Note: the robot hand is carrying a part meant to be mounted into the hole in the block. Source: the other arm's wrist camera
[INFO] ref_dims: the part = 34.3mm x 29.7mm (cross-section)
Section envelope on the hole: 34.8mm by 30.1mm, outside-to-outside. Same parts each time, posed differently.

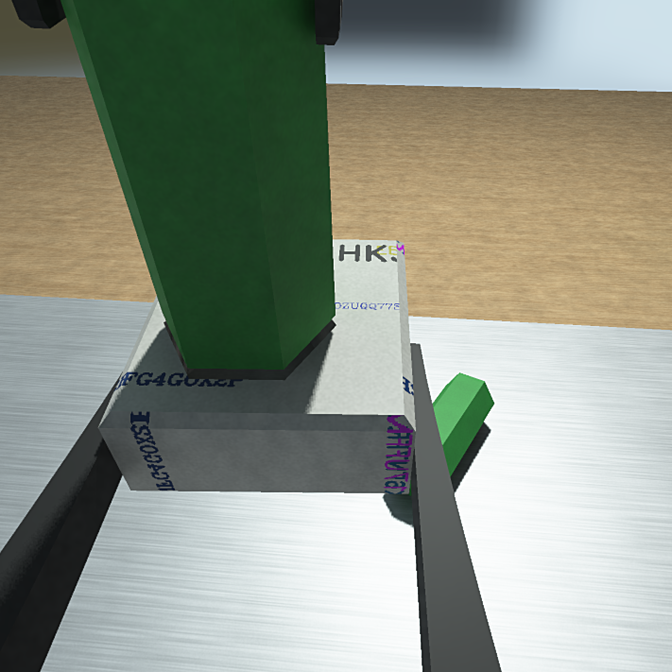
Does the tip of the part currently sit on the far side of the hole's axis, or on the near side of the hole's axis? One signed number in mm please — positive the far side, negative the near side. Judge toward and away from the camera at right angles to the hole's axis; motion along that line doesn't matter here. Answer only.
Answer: 0.0
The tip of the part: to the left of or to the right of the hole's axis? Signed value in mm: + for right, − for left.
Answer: 0.1
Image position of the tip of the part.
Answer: (249, 314)

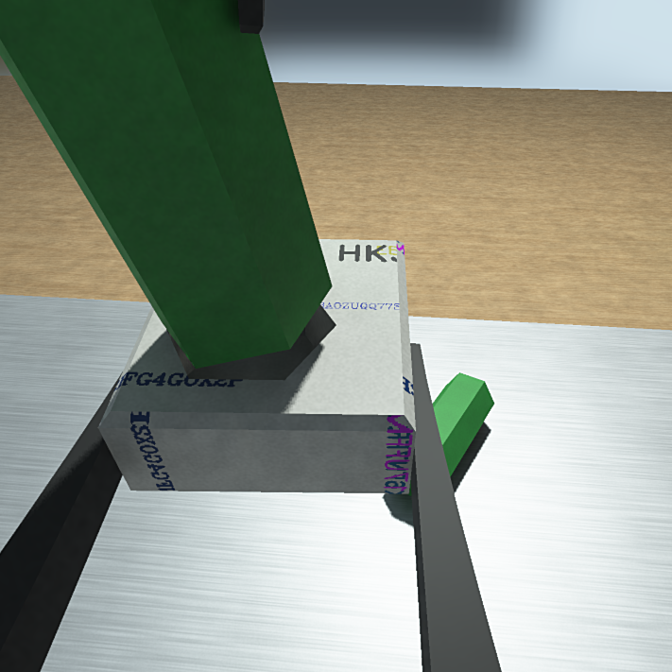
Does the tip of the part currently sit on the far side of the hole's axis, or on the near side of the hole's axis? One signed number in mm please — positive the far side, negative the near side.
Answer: -0.1
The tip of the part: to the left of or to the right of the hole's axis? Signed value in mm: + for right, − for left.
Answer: 0.0
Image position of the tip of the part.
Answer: (246, 304)

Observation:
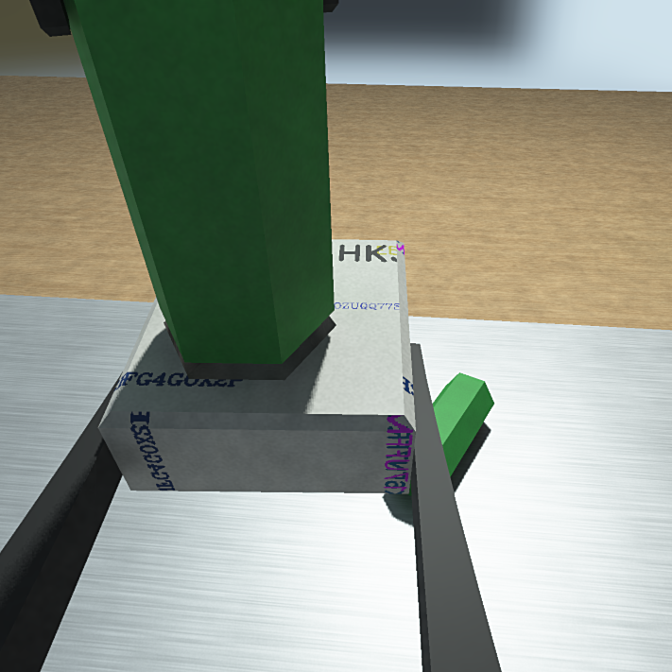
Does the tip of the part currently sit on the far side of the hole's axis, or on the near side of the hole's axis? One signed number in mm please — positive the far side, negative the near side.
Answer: 0.1
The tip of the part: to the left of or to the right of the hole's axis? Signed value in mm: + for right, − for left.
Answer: -0.1
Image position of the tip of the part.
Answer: (247, 308)

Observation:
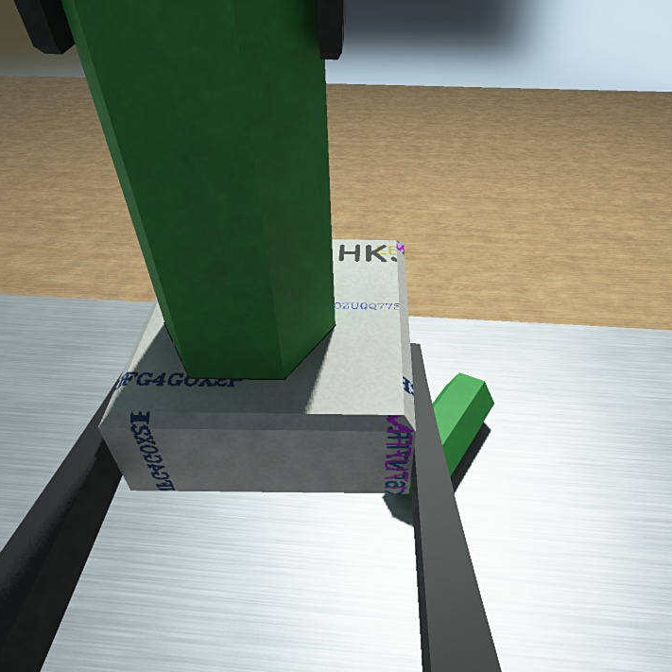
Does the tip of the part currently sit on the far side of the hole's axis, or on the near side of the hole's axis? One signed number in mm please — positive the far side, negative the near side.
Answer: 0.0
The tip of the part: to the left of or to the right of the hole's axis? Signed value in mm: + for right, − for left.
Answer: 0.0
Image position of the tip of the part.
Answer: (250, 323)

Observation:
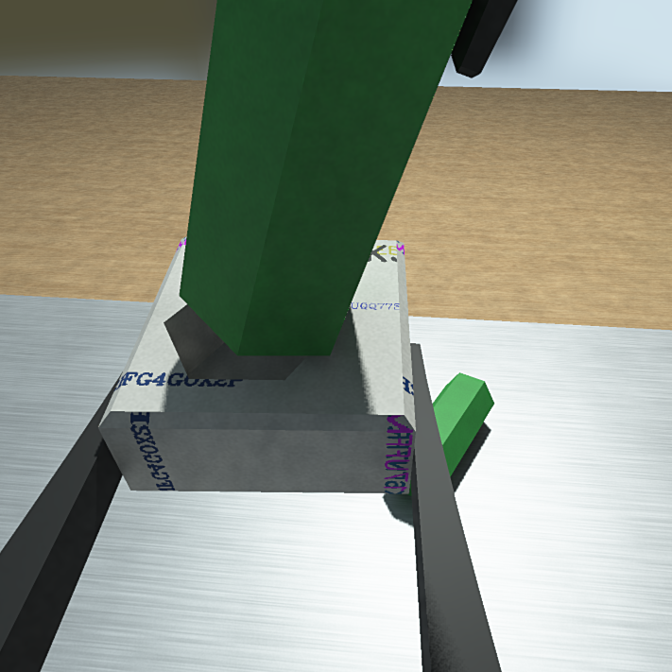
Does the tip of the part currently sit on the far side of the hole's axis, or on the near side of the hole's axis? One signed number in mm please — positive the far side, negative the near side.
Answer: 0.0
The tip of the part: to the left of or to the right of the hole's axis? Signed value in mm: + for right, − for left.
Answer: 4.7
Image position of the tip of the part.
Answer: (270, 299)

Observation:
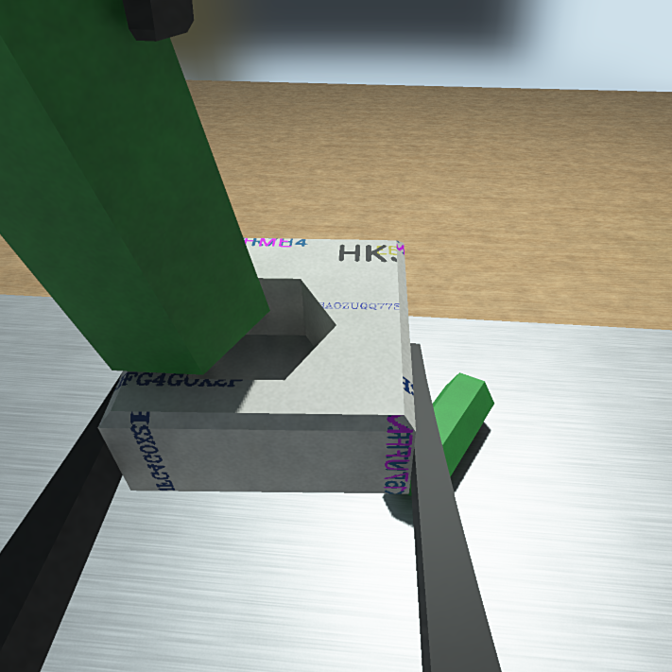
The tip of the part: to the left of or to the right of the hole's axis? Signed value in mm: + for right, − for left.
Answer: -11.6
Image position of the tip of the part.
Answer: (183, 307)

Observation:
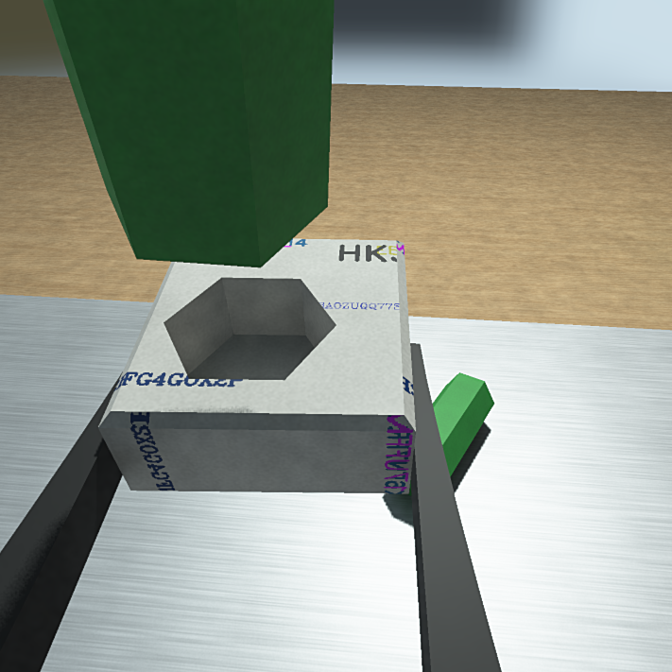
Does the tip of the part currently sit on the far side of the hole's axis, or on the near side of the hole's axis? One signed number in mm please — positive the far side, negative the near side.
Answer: -4.7
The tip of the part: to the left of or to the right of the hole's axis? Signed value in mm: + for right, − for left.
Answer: -1.4
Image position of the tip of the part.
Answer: (218, 198)

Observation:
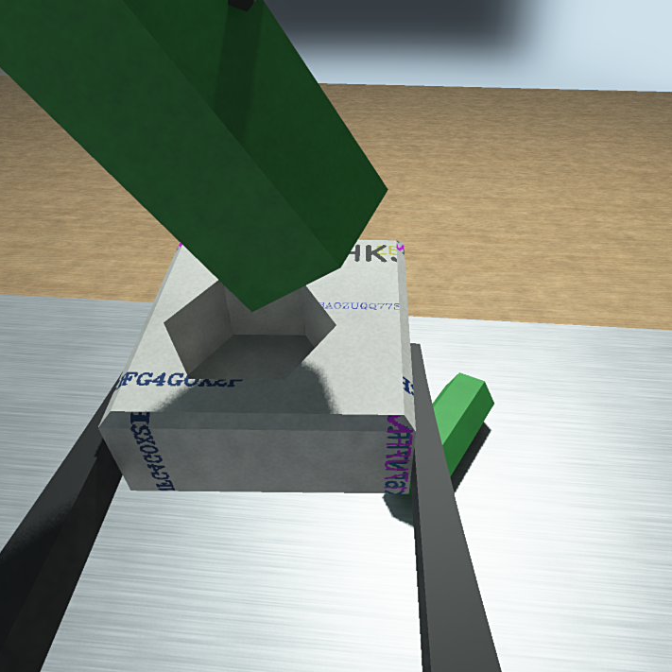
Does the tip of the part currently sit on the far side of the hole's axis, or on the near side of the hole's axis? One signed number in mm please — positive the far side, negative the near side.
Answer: -3.4
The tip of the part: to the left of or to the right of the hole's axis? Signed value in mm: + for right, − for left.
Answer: 11.8
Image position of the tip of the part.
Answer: (303, 235)
